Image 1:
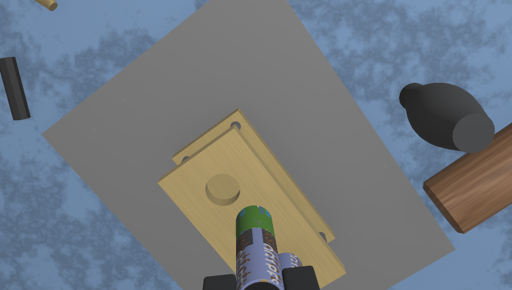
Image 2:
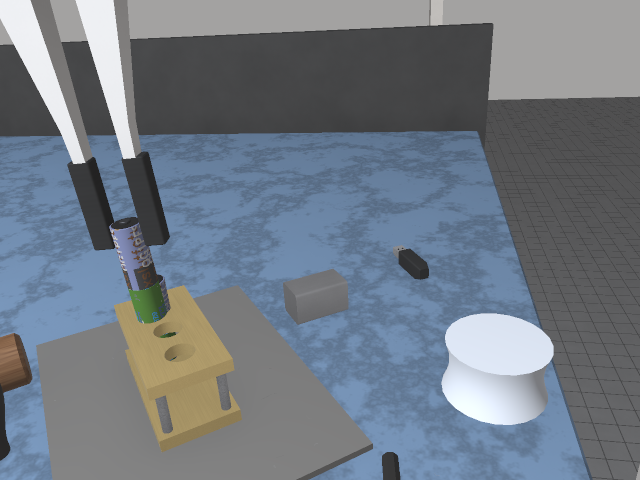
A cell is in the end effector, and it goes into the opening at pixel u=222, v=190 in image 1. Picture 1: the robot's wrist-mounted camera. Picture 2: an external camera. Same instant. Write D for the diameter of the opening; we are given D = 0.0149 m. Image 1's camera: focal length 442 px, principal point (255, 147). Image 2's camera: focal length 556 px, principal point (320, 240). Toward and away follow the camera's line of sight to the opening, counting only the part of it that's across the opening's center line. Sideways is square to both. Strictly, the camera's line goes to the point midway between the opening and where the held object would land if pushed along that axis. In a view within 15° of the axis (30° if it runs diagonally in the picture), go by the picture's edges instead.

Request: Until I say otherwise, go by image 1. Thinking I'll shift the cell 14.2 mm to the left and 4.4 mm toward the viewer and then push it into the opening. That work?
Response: No. Swing the cell's back end 3 deg to the left, pivoting on its tip. Then make that move, and slide it straight in.
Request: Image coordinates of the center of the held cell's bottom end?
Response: (253, 221)
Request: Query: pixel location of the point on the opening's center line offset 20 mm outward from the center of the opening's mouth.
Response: (218, 210)
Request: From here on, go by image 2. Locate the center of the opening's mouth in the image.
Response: (179, 352)
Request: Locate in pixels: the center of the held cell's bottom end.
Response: (152, 315)
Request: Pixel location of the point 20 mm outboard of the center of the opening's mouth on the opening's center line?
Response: (173, 318)
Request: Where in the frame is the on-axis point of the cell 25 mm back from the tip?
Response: (139, 271)
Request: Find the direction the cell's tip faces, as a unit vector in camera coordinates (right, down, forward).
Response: [0.12, 0.90, 0.42]
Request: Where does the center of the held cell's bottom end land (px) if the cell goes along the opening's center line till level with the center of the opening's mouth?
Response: (158, 344)
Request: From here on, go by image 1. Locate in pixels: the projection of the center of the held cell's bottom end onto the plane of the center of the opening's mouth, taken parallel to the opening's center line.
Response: (254, 203)
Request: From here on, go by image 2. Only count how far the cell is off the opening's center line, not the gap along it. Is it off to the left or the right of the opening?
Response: left
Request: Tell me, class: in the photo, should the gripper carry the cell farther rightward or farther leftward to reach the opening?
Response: It should carry it farther rightward.
